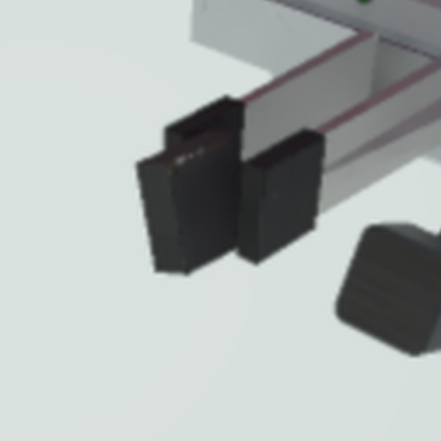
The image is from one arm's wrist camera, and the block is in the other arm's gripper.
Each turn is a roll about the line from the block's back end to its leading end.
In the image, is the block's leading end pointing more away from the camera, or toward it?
toward
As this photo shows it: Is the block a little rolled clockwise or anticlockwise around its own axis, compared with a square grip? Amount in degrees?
20° anticlockwise
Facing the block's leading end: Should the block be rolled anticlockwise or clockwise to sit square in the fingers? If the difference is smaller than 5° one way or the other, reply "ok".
clockwise
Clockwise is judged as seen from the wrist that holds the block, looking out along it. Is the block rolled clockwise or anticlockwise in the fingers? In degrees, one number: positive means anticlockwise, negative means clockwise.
-20
